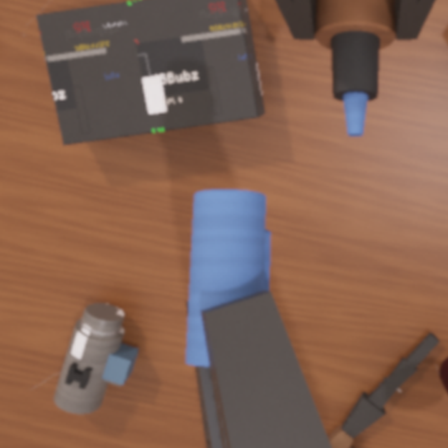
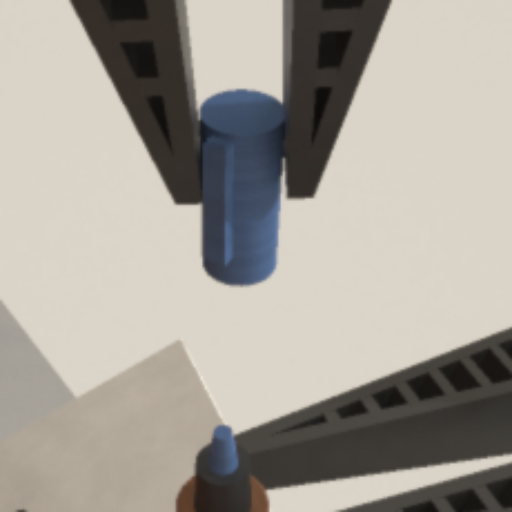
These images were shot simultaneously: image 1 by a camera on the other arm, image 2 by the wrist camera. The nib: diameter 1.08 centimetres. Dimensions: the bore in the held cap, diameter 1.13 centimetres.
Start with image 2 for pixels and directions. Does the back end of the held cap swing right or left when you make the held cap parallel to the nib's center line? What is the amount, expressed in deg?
0°
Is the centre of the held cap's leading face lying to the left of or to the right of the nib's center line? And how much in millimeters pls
Right, 2.4 mm
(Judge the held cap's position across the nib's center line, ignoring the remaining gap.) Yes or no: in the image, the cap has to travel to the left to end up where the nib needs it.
Yes
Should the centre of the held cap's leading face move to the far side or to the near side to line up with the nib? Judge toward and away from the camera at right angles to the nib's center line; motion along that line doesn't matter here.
Near side
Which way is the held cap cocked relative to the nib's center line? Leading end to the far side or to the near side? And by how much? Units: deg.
0°
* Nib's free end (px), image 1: [355, 135]
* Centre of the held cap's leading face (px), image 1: [230, 194]
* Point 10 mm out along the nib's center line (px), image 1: [355, 181]
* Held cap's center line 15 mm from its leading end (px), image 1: [227, 275]
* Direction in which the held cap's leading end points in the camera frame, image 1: [0.00, -0.98, 0.20]
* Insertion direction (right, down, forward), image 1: [0.00, -0.98, 0.20]
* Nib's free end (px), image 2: [223, 432]
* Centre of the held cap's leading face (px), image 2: [239, 262]
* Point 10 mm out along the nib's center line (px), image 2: [223, 393]
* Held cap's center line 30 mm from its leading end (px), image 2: [242, 113]
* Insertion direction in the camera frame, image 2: [-0.02, 0.69, 0.73]
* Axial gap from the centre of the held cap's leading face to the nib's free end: 14.7 mm
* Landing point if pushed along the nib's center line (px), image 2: [238, 321]
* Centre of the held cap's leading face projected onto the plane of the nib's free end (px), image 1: [233, 119]
